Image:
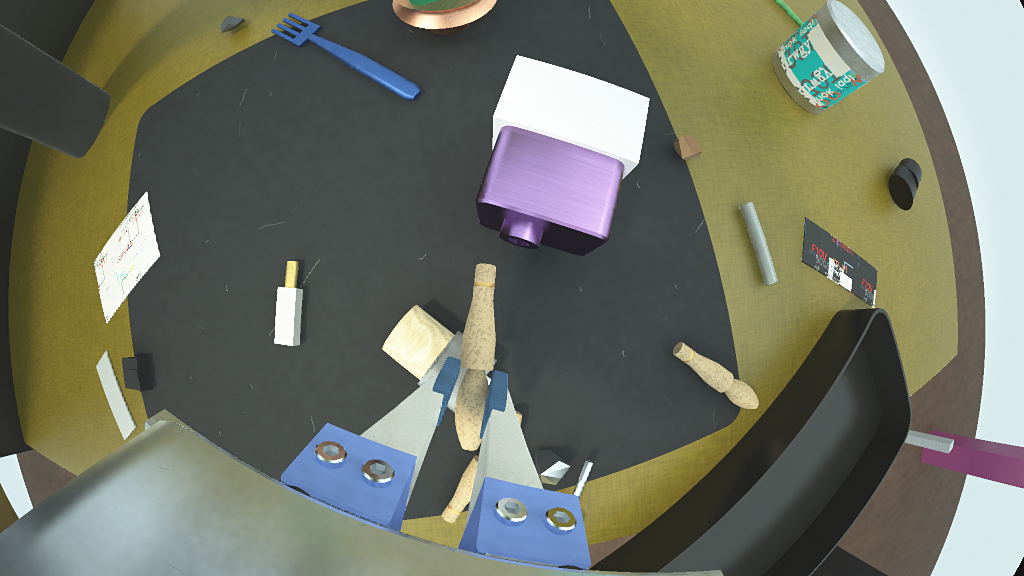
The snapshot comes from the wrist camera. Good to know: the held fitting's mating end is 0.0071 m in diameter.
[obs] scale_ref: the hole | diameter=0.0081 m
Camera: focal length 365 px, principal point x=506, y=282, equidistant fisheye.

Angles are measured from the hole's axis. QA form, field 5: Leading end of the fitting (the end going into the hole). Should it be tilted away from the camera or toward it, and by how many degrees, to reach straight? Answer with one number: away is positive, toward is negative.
-7.4°
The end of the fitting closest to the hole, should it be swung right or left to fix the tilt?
It should be swung right.
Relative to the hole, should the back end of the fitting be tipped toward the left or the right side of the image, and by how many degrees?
Toward the left side, 11.1 degrees
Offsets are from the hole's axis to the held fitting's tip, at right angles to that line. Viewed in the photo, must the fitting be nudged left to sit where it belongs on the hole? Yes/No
No
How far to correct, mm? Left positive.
-8.5 mm
